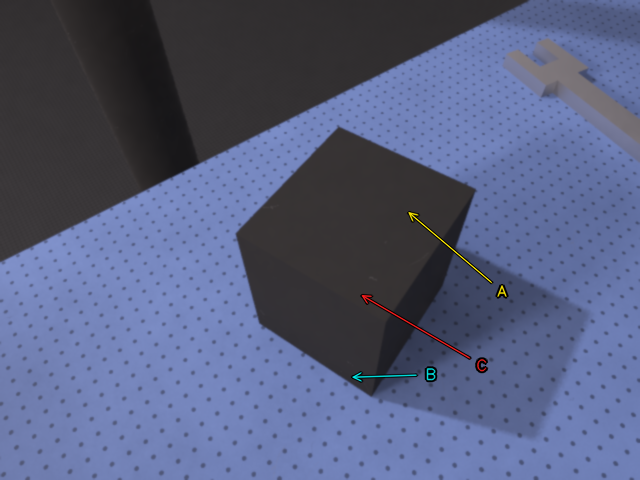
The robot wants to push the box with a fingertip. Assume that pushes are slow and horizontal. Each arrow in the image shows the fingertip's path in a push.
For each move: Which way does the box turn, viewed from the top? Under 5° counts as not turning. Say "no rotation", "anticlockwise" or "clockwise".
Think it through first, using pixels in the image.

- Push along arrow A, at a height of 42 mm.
Center of mass: [355, 263]
Path: [491, 282] to [409, 212]
Looking along the push, its line passes 43 mm right of the center of mass.
Pushing on the right turns it counterclockwise.
Answer: anticlockwise
